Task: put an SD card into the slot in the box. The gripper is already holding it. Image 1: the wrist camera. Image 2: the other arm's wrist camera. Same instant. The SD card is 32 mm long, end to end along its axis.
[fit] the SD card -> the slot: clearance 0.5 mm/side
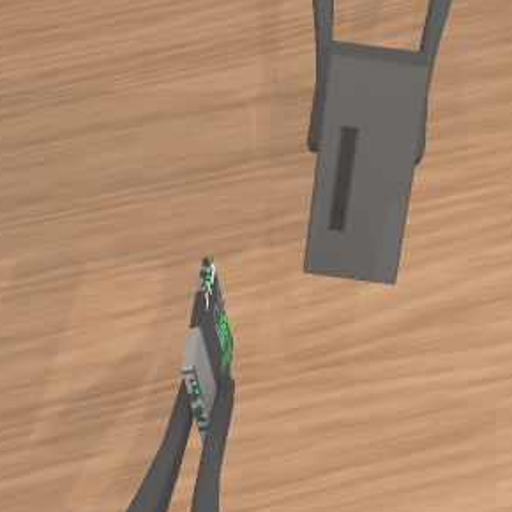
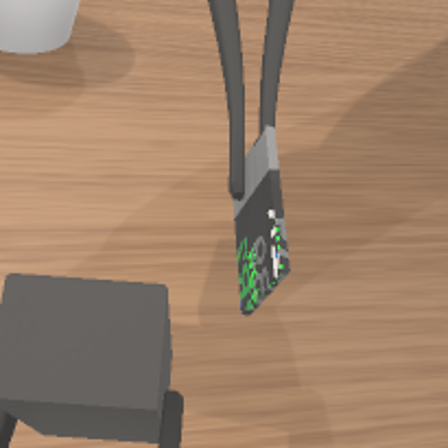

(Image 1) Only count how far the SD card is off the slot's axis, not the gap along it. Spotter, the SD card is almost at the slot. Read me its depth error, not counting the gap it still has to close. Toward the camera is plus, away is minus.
-29.6 mm
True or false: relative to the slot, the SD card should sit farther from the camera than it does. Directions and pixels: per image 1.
False
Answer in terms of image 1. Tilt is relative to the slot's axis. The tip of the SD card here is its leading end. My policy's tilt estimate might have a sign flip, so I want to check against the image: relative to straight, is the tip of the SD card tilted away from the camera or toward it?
The tip is tilted toward the camera.
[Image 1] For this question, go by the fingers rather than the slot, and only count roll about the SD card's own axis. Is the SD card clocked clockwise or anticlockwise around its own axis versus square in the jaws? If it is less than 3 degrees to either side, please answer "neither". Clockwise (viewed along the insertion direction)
anticlockwise
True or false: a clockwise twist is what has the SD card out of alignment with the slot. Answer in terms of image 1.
False
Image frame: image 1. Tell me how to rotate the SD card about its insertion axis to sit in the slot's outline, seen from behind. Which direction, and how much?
Clockwise, 14 degrees
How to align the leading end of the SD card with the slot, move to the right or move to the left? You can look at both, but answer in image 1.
right
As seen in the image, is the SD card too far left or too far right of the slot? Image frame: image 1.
Too far left
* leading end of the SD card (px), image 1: (218, 301)
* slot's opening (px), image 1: (342, 181)
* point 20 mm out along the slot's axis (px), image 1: (339, 219)
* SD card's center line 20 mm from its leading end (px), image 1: (208, 370)
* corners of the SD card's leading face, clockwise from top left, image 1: (202, 257), (212, 256), (233, 343), (224, 344)
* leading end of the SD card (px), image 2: (264, 295)
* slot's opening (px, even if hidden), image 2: (132, 322)
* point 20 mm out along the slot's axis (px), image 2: (144, 205)
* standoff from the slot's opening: 12.3 mm
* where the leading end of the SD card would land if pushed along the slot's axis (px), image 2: (262, 360)
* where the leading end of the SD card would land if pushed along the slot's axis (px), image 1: (229, 273)
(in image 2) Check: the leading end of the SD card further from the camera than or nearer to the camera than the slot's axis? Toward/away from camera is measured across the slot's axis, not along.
further
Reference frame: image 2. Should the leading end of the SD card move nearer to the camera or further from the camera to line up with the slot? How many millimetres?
nearer, 27.1 mm
